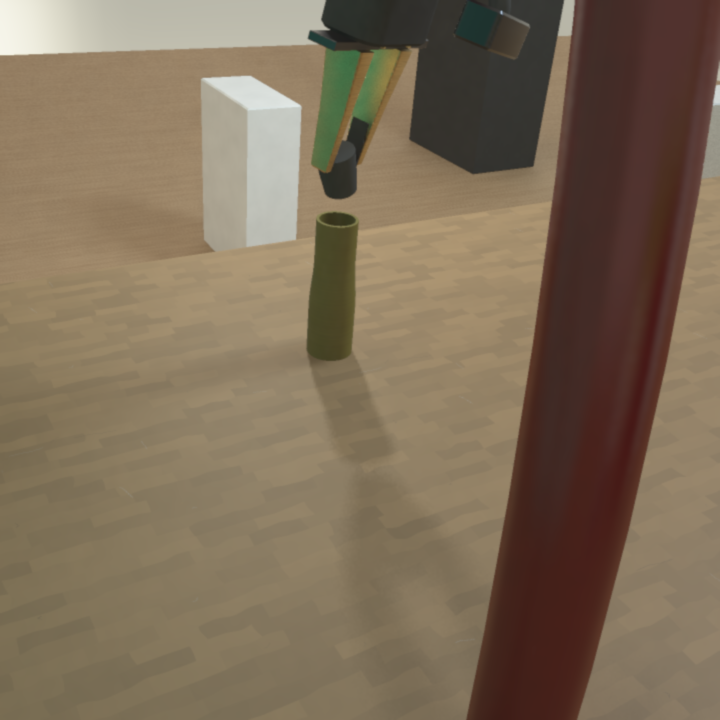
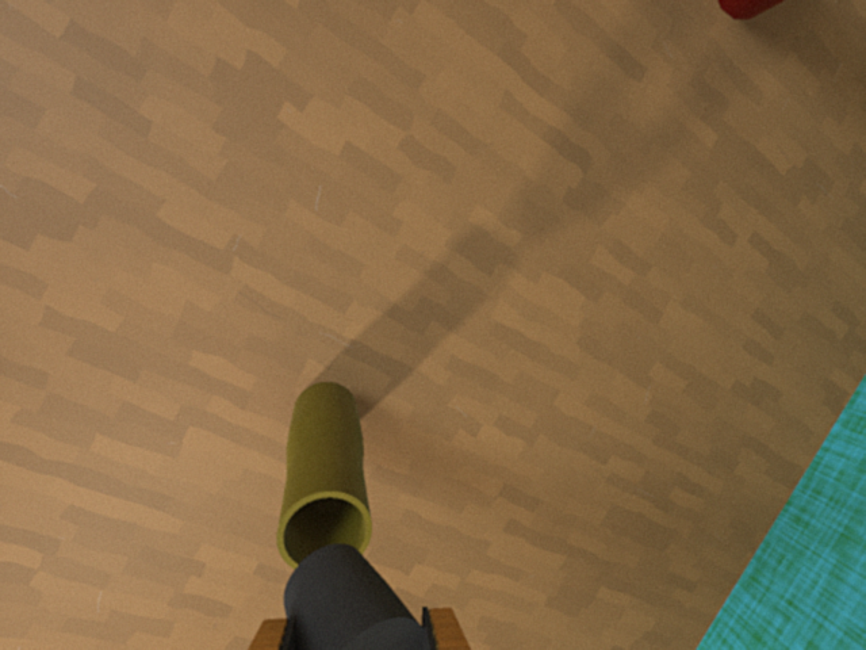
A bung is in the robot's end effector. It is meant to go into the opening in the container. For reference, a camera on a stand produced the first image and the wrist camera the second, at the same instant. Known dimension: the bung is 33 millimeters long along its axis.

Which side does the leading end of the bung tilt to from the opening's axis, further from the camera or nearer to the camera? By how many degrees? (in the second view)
0°
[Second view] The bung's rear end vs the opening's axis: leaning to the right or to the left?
right
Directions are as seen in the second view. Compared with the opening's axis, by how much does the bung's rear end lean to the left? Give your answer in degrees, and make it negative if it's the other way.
-19
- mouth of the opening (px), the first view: (337, 219)
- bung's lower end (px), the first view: (340, 189)
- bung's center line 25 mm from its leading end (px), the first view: (336, 161)
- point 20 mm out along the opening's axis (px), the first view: (339, 194)
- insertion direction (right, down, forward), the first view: [-0.08, 0.85, 0.52]
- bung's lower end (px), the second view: (325, 582)
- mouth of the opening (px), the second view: (325, 534)
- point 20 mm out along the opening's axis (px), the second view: (325, 576)
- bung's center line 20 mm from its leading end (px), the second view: (352, 634)
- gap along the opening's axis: 24 mm
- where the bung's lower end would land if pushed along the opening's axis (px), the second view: (326, 531)
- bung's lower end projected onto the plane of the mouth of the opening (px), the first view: (338, 219)
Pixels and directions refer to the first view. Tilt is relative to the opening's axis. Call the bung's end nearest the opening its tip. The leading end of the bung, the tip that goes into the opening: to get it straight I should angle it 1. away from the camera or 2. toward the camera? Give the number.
2
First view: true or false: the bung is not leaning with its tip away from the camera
false
